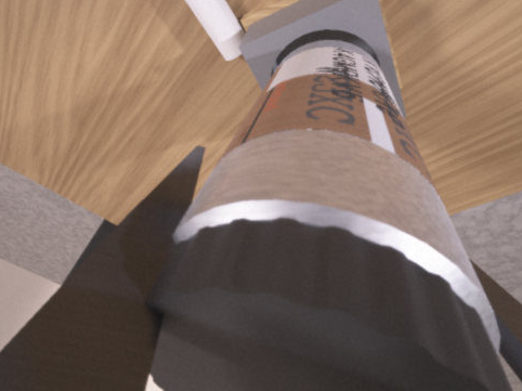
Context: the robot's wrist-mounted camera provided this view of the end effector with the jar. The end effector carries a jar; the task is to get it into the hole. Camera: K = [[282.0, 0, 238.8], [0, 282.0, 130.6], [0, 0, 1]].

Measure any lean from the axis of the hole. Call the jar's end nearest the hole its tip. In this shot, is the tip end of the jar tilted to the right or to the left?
It's tilted to the right.

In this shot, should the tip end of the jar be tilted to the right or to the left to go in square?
It should be tilted to the left.

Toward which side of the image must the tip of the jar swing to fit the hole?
Left

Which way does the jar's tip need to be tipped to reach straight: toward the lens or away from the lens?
Toward the lens, by 11°.

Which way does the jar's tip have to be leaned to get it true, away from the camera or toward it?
Toward

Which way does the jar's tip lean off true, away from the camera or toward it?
Away
